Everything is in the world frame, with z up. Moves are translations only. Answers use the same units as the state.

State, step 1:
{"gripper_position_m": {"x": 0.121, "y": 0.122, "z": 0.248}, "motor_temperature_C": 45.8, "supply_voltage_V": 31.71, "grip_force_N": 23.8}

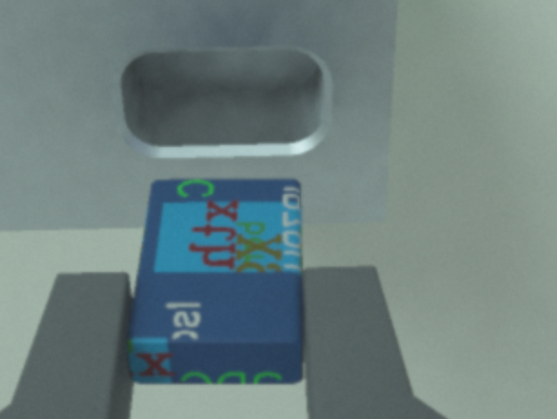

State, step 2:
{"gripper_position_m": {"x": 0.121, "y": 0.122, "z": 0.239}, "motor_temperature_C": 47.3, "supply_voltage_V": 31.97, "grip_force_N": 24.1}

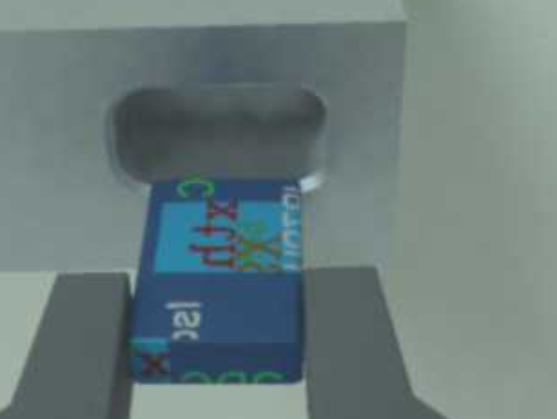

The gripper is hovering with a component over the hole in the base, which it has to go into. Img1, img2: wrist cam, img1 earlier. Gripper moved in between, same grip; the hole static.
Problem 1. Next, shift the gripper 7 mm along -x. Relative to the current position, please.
{"x": -0.007, "y": 0.000, "z": 0.000}
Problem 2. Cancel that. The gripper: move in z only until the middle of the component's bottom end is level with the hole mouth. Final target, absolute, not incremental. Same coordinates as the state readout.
{"x": 0.121, "y": 0.122, "z": 0.238}
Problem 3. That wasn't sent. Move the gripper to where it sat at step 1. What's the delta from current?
{"x": 0.000, "y": 0.000, "z": 0.009}
